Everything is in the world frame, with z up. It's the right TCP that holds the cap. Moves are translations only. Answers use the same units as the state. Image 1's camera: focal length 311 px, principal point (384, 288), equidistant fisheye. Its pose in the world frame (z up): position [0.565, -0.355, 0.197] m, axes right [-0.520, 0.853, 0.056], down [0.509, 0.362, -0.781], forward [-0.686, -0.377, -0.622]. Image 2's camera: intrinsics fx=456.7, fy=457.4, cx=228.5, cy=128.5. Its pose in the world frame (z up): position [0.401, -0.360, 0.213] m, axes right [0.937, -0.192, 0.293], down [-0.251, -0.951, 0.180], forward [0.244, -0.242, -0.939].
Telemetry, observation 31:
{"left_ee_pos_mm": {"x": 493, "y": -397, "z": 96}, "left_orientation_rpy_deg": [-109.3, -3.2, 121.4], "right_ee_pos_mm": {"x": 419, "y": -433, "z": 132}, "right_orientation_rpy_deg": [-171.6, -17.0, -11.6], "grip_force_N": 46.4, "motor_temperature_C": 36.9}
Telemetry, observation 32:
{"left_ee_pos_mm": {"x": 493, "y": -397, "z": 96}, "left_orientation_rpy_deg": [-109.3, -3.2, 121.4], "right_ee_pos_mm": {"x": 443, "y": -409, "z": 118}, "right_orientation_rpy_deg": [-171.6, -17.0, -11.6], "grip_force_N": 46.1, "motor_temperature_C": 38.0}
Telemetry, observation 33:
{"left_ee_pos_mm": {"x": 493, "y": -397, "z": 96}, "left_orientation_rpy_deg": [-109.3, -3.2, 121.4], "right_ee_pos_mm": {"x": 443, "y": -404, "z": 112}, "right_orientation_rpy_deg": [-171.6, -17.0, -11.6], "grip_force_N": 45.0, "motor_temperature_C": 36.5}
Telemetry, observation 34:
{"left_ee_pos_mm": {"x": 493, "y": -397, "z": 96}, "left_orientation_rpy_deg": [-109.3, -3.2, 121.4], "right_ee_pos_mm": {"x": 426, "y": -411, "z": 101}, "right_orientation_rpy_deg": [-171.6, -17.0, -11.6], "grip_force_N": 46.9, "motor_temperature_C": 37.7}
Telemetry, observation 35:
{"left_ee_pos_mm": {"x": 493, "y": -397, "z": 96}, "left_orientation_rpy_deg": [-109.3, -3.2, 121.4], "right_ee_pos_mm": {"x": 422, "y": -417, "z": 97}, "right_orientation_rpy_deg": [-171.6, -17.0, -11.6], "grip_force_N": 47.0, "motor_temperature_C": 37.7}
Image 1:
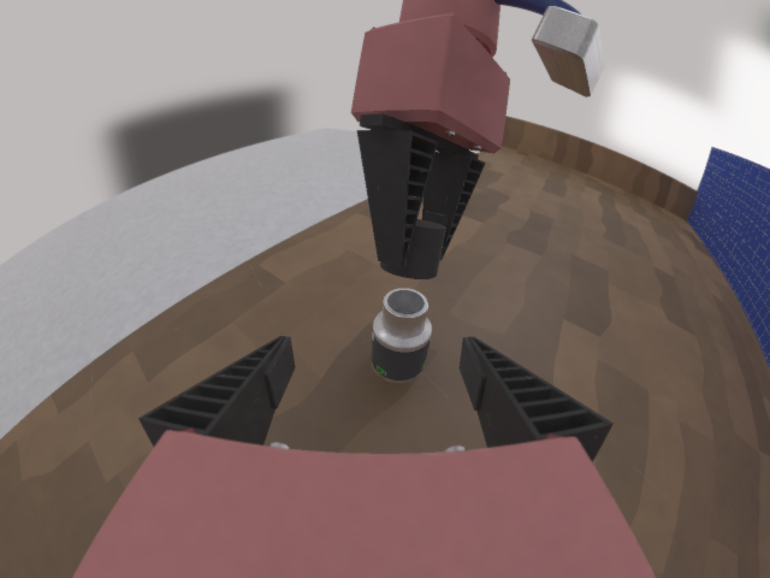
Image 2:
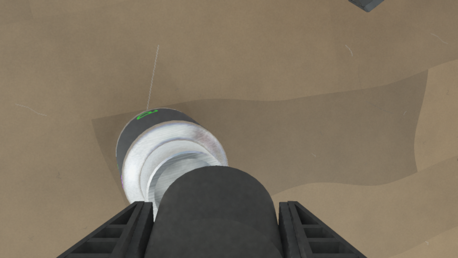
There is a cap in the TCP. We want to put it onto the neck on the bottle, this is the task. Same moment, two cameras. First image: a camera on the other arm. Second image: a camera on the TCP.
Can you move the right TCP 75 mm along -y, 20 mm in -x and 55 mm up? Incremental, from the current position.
{"x": -20, "y": -75, "z": 55}
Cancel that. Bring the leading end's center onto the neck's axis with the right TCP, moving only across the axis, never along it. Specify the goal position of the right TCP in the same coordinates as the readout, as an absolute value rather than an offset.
{"x": 420, "y": -417, "z": 97}
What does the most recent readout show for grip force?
47.0 N
